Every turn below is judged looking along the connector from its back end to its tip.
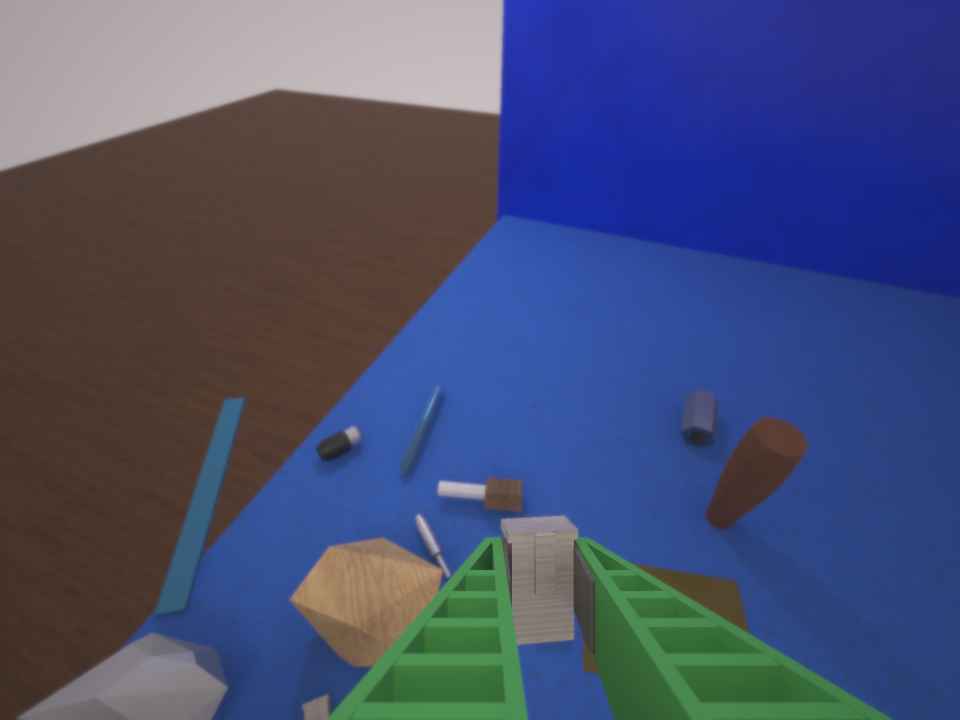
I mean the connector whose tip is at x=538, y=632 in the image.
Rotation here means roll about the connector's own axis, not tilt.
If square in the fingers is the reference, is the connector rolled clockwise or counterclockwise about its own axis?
Counterclockwise
